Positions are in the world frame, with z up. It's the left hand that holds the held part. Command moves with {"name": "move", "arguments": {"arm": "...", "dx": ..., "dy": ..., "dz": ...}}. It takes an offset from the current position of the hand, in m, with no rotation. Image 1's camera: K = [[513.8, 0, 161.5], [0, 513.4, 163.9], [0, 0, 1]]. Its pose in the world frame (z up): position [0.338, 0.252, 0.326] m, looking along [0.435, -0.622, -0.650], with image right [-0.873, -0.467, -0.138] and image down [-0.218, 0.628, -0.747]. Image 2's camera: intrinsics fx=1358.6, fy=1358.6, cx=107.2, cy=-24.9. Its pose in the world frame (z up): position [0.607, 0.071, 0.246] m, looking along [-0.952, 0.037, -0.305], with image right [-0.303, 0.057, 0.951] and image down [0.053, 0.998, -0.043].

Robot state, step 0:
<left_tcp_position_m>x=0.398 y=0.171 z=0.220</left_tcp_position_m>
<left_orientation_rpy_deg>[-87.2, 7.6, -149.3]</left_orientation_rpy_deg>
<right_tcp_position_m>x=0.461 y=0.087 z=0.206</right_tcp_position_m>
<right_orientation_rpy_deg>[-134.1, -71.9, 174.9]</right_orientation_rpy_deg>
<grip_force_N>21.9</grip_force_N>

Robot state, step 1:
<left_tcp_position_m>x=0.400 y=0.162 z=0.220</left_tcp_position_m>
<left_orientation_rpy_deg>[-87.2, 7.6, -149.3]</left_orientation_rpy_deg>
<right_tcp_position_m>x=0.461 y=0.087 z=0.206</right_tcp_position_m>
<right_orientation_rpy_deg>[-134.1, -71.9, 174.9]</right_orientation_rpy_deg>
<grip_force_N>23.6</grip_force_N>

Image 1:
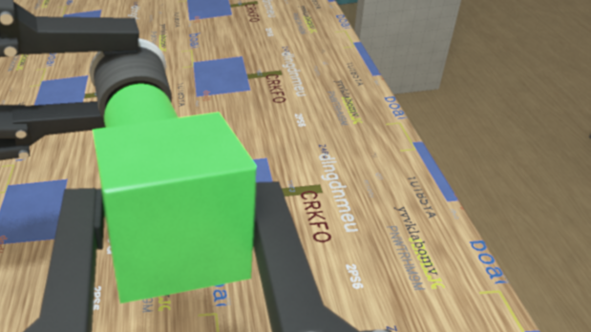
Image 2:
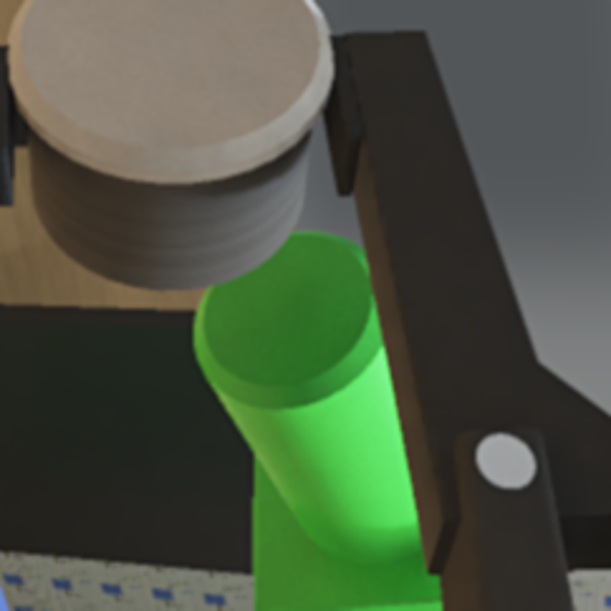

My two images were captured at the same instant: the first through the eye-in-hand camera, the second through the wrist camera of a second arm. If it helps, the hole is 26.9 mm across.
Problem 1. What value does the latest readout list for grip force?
23.6 N
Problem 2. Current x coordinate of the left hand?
0.400
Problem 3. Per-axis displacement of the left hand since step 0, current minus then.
x=0.002 y=-0.009 z=0.000
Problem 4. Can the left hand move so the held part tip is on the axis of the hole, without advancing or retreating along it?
{"name": "move", "arguments": {"arm": "left", "dx": 0.002, "dy": -0.003, "dz": -0.015}}
